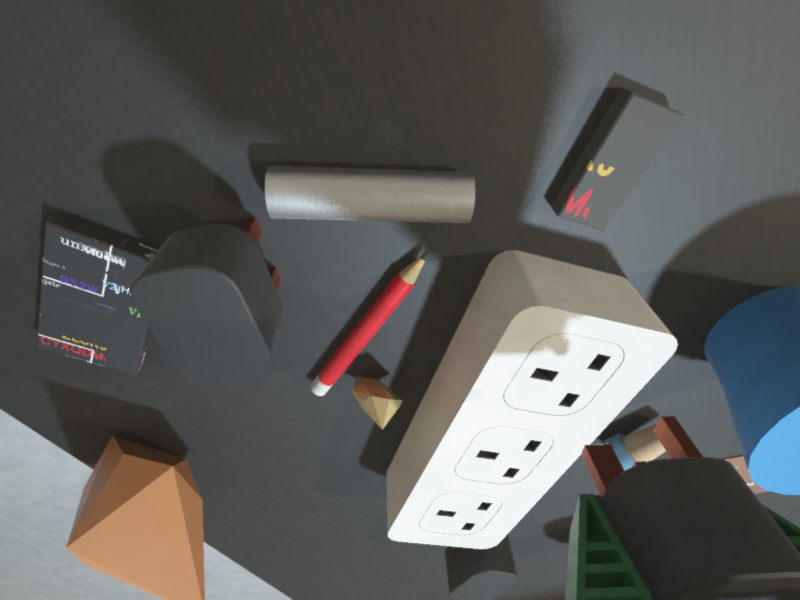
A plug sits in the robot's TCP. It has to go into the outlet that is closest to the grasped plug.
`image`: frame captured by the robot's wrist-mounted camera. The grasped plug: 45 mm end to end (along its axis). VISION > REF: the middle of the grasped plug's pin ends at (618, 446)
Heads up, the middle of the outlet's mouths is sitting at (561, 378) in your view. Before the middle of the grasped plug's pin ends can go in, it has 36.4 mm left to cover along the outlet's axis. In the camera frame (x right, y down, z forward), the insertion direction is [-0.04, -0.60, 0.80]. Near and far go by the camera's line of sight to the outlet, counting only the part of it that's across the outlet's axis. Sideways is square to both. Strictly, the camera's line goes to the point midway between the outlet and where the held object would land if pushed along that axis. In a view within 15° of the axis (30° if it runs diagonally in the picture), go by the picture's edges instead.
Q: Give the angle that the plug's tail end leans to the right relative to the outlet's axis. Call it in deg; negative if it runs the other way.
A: +1.3
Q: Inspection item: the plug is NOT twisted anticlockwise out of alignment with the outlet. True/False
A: False
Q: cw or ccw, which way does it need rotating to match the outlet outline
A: cw
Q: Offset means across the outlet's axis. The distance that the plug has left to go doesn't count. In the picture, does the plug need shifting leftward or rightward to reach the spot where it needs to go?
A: It needs shifting leftward.
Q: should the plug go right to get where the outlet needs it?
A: no
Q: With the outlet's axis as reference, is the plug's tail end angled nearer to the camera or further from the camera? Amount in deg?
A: Nearer, 0.6°
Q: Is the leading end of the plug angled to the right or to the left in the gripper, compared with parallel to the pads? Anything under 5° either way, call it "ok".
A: ok
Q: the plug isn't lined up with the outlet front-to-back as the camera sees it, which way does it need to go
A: back, away from the camera
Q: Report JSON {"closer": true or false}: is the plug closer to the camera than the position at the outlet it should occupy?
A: {"closer": true}
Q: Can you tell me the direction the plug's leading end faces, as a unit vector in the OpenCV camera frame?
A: [-0.06, -0.59, 0.81]
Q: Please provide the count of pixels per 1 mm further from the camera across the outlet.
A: 1.7
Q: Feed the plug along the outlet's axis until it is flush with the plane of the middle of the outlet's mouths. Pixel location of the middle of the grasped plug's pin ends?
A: (575, 360)
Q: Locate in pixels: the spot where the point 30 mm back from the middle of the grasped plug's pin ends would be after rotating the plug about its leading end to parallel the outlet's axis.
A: (672, 551)
